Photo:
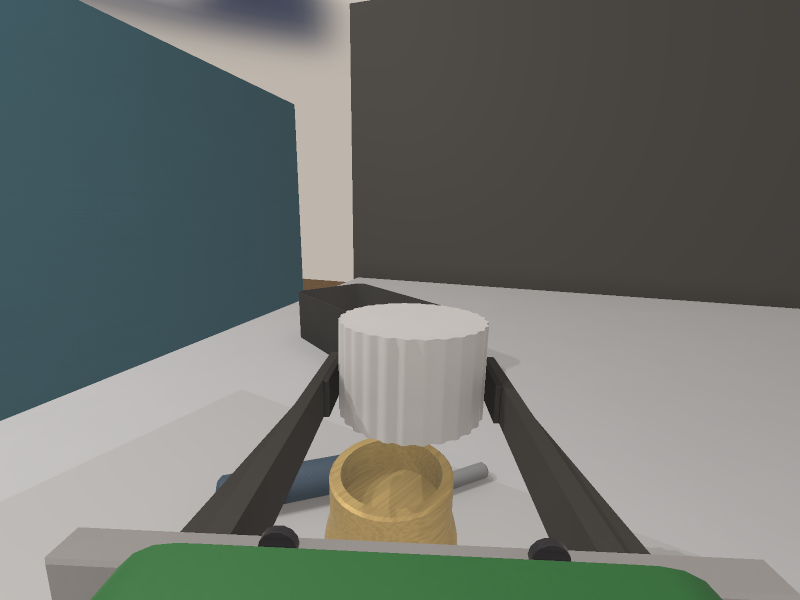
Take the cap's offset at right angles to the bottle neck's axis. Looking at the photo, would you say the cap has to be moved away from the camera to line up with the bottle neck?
No
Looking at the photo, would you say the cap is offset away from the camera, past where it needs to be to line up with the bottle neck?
Yes
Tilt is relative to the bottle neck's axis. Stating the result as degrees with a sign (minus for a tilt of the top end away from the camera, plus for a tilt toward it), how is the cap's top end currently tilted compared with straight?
-2°
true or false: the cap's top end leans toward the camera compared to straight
false
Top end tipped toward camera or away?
away
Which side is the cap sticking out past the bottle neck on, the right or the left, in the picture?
right
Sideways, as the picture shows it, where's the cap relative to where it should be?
Too far right
